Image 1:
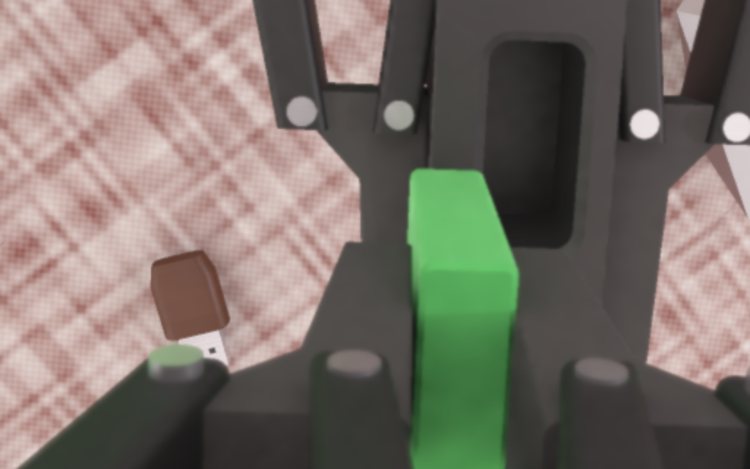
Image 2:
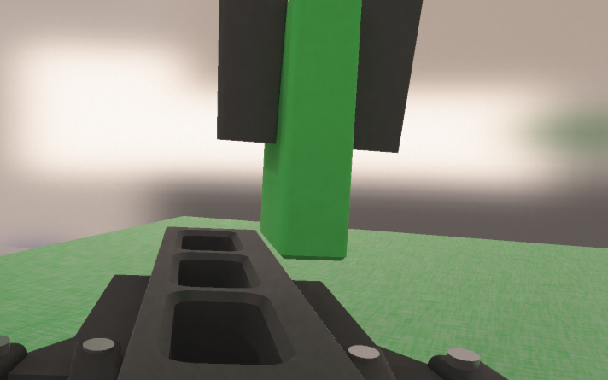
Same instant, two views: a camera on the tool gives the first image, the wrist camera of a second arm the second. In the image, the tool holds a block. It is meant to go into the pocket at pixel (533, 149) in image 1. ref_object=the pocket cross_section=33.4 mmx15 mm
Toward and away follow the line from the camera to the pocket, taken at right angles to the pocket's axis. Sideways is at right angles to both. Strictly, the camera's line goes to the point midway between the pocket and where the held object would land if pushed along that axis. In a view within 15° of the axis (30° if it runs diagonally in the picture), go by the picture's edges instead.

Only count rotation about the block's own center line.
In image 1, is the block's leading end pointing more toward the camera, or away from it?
away
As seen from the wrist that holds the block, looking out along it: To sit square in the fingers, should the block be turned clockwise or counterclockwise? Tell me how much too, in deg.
0°
